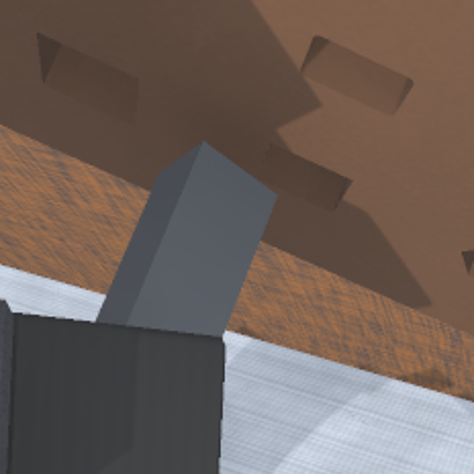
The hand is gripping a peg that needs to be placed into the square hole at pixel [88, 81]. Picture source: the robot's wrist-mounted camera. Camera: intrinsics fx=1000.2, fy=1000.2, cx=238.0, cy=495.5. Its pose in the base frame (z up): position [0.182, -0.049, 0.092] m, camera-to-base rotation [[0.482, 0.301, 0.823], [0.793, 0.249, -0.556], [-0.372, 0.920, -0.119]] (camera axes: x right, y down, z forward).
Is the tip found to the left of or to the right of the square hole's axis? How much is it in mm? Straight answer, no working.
right, 18 mm

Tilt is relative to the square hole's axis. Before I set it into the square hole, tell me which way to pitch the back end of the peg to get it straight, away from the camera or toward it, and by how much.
Away from the camera by 9°

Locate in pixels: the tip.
(217, 184)

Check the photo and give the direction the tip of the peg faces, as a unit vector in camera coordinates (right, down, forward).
[0.33, -0.90, 0.28]

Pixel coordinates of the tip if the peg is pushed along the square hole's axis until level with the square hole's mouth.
(234, 144)

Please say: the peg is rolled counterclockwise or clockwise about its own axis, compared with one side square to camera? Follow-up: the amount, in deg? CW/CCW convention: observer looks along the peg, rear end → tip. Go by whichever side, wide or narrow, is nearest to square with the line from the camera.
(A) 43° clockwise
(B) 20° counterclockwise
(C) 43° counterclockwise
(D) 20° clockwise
D

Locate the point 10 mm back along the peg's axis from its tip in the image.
(188, 255)

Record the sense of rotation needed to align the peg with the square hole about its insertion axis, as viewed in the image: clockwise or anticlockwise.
anticlockwise

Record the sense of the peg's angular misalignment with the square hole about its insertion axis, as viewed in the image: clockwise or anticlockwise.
clockwise

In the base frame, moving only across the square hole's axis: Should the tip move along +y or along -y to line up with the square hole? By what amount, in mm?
-y, 15 mm

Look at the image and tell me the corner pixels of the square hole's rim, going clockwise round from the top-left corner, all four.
(36, 31), (139, 78), (135, 126), (42, 84)

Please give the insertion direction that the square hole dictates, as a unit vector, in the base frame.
[0.00, 0.00, -1.00]

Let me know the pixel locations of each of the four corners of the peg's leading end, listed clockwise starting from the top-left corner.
(158, 173), (203, 140), (277, 195), (229, 222)

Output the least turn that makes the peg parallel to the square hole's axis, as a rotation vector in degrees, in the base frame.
[7, 7, 0]

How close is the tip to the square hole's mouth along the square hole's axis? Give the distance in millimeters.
5 mm
